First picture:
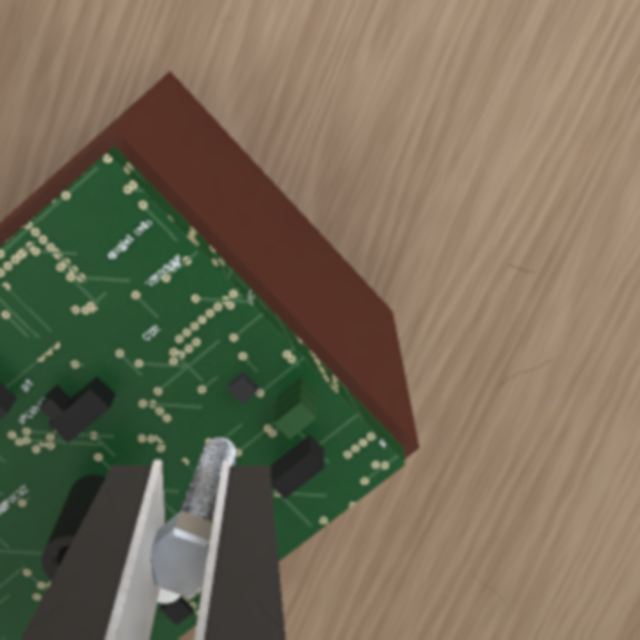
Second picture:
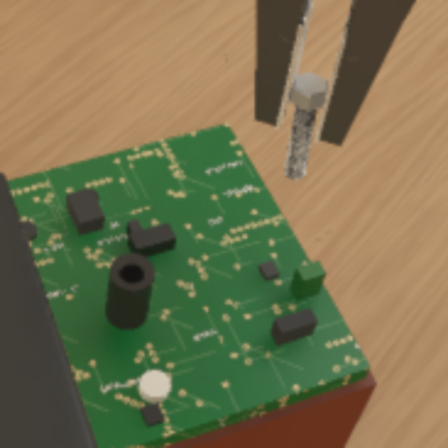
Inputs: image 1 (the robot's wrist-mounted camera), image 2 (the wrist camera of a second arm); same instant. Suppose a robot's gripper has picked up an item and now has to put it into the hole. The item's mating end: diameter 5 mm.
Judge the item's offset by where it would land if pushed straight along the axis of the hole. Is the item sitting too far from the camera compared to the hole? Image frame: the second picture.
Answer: Yes
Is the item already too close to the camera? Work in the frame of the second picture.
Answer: No
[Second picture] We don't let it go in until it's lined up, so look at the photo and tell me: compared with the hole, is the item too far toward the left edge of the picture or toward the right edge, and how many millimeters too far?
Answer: Toward the right edge, 31.2 mm
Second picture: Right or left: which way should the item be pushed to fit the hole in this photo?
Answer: It should be pushed to the left.
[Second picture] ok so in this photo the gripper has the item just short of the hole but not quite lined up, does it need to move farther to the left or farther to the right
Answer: farther to the left
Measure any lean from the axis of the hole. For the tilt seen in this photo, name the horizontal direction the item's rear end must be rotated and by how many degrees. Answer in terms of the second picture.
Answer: Right, 3°
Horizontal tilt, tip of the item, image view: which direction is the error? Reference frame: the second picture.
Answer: Right
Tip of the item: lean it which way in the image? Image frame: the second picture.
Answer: Left
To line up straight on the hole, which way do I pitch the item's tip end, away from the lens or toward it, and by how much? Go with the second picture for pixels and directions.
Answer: Away from the lens, 7°
